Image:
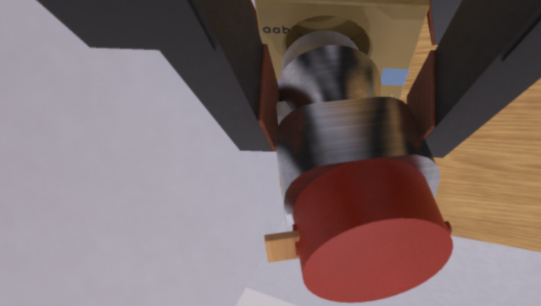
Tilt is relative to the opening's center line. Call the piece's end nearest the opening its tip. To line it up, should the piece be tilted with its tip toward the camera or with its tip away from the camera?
Tilt it 18° with its tip toward the camera.

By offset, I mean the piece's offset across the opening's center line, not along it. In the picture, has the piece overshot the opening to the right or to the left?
It has overshot to the left.

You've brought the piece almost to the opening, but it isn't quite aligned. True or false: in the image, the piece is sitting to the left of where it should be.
True

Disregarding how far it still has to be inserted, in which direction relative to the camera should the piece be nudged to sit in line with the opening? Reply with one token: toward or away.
toward

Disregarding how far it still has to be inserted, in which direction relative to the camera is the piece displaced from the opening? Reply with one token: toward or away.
away

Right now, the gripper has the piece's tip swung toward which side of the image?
Left

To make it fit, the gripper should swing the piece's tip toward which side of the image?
Right

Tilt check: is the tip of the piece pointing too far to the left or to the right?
left
